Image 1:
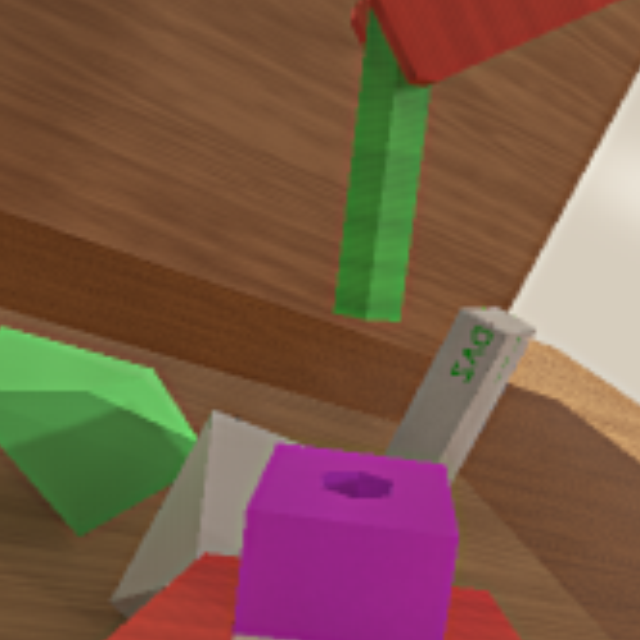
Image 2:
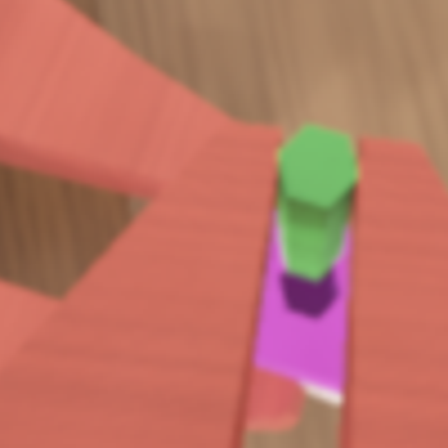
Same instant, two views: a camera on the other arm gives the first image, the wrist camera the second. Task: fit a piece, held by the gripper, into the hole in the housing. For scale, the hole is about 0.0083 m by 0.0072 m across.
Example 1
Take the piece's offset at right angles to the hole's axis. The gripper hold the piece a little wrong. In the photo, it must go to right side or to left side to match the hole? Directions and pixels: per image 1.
Right side

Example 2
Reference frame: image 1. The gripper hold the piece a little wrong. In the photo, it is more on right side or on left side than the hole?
Left side

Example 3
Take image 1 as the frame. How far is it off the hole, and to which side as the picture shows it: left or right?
1.1 mm to the left
